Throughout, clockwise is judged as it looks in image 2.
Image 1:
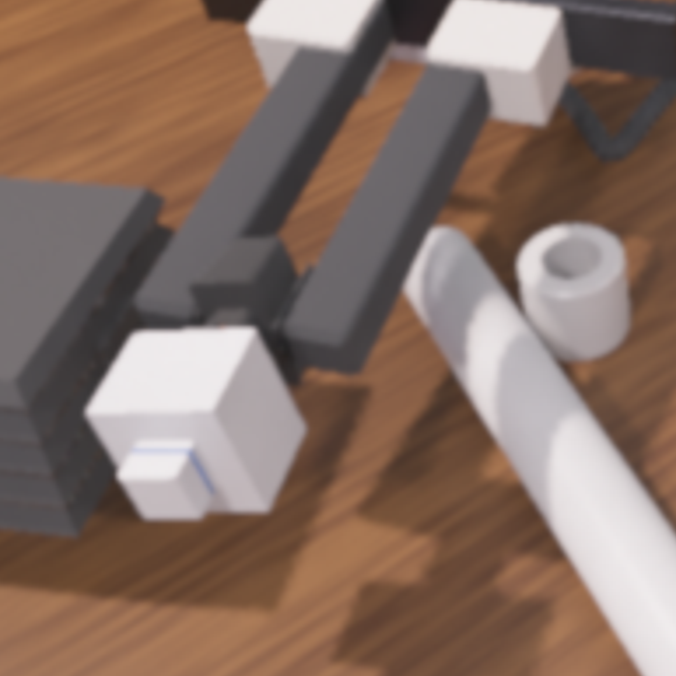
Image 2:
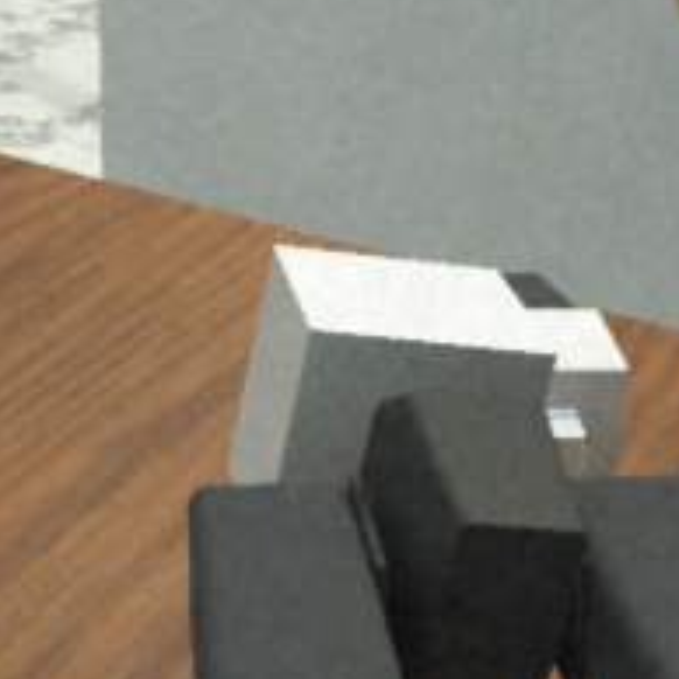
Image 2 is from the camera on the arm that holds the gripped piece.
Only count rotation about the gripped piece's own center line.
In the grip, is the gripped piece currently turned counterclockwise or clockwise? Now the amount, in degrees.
Clockwise, 10°
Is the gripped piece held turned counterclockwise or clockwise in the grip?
Clockwise
